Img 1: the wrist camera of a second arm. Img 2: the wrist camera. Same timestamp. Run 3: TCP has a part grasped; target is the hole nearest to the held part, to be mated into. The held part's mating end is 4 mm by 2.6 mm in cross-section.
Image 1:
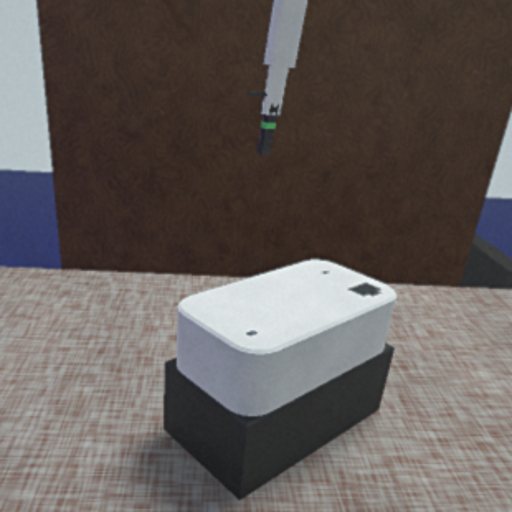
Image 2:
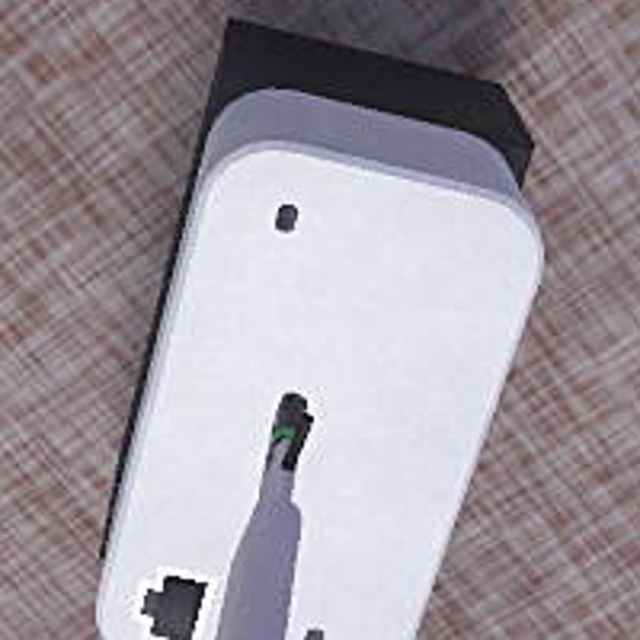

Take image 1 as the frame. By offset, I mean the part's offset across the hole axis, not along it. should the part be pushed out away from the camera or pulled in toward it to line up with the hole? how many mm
pushed out away from the camera, 3.4 mm
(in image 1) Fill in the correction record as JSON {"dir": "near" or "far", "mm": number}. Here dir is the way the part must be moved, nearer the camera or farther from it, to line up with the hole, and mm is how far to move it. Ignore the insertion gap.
{"dir": "far", "mm": 3.4}
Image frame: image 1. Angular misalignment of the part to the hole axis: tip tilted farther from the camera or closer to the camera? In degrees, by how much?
3 degrees farther
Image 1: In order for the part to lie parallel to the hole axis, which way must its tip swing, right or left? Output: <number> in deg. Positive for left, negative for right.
-5
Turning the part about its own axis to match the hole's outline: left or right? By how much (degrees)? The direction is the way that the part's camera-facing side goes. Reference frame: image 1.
Unclear from this view: probably between 16 degrees left and 12 degrees right. A closer look or another angle would help.
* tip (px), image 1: (263, 153)
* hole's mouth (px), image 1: (251, 333)
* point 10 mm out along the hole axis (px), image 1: (254, 307)
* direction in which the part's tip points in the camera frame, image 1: [-0.15, 0.85, 0.51]
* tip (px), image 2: (291, 409)
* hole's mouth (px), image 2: (286, 218)
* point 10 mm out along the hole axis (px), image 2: (287, 245)
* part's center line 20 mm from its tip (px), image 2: (270, 522)
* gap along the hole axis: 62.2 mm
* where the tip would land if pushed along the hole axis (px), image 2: (285, 192)
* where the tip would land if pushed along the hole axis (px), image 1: (246, 337)
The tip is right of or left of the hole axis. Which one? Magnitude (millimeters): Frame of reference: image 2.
0.1 mm left
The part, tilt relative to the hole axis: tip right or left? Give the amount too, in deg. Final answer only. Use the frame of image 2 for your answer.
6 degrees right
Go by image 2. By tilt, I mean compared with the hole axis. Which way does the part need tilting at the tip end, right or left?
Left
